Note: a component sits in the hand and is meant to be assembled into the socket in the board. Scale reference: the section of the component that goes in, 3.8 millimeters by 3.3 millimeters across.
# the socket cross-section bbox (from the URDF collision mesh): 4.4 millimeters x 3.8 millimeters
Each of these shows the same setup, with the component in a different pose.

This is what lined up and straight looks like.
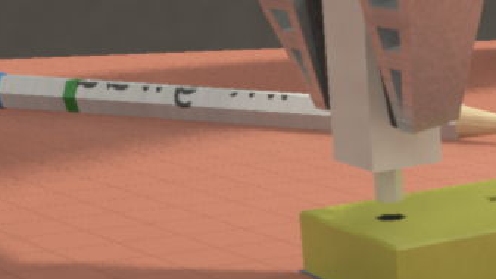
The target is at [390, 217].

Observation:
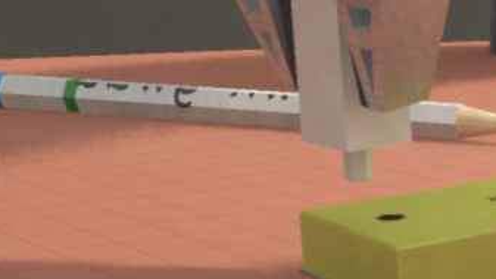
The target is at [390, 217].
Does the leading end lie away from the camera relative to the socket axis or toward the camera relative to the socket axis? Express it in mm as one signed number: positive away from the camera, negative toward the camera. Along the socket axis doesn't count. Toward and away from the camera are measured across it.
2.6
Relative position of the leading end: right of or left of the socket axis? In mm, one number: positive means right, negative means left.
-3.9

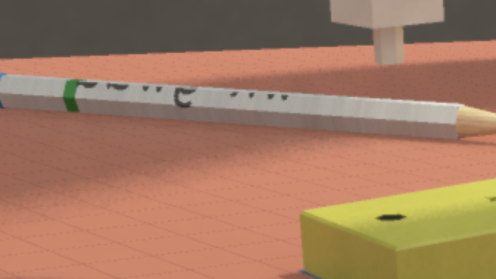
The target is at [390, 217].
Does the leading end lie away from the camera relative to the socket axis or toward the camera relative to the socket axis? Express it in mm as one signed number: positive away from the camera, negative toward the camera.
-2.9
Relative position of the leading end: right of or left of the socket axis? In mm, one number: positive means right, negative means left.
1.1

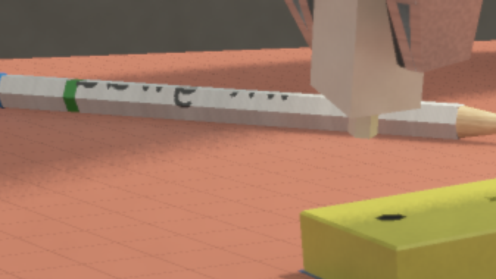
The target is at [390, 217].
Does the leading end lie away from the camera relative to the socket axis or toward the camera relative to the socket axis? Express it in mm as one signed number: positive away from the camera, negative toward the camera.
-2.0
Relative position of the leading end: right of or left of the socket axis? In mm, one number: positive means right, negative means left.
-3.0

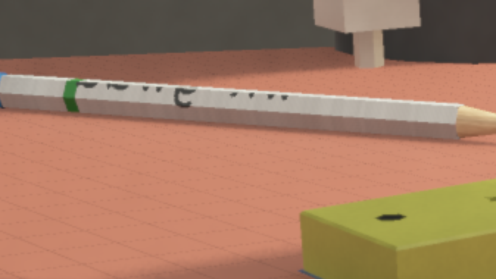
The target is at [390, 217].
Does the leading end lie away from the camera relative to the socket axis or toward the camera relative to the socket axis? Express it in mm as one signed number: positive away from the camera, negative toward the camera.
-0.6
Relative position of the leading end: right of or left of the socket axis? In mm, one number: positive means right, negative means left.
-1.5

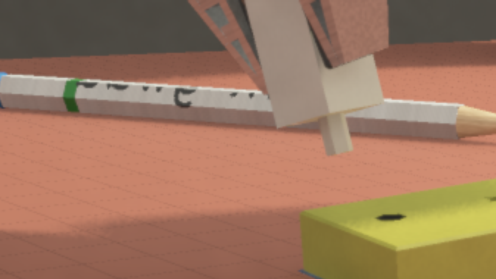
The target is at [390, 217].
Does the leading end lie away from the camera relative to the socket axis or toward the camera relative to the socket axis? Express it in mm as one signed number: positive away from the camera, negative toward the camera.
7.1
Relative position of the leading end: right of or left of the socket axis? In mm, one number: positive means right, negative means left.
-6.2

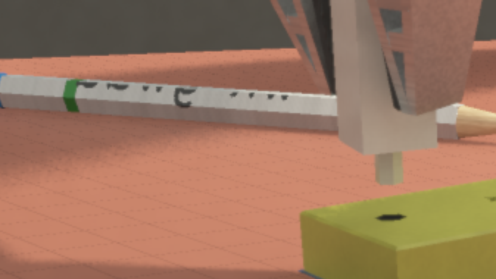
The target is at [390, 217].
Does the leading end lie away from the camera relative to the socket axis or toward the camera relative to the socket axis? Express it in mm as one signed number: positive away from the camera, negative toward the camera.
1.9
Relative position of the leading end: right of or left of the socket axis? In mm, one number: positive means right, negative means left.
0.1

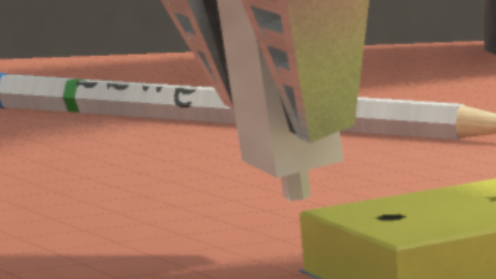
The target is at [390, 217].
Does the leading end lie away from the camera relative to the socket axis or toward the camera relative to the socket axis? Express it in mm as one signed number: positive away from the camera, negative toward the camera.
11.3
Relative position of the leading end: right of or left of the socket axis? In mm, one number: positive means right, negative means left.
-12.4
